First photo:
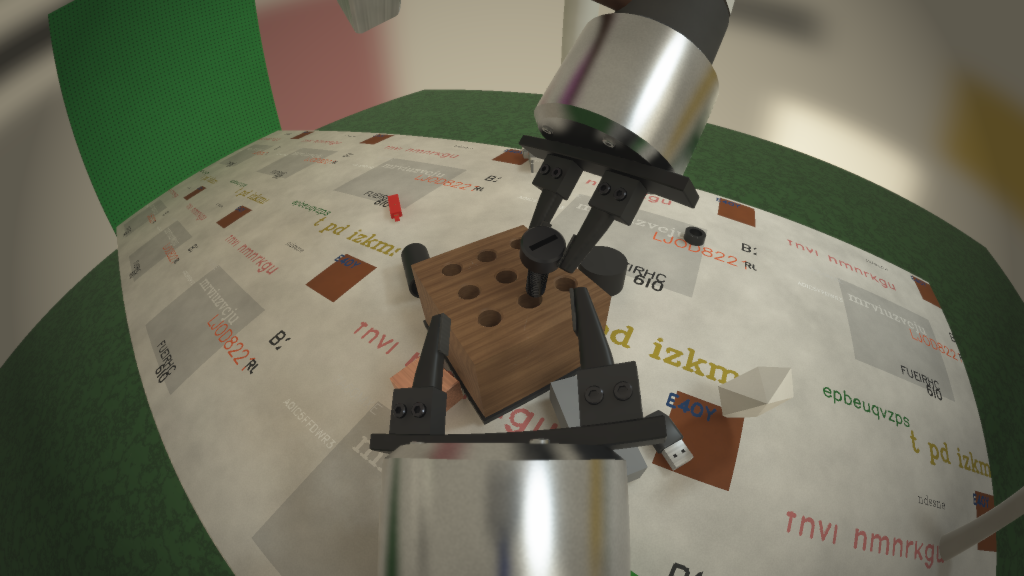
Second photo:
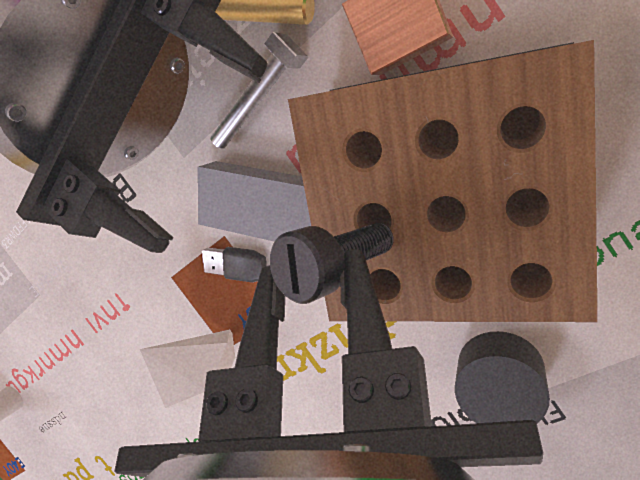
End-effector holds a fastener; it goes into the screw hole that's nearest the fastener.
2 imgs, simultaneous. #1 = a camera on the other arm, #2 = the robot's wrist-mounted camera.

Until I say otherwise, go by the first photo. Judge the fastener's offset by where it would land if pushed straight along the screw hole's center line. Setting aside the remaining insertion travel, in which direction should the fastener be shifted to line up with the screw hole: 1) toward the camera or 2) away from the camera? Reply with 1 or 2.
1
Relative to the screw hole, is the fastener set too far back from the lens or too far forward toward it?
Too far back from the lens, 4.8 mm.
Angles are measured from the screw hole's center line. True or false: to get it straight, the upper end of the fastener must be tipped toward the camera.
False
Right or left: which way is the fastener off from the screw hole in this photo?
It's off to the right.
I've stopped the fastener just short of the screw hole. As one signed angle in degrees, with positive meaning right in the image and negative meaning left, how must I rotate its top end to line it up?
-5°
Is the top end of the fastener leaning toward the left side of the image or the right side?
Right side
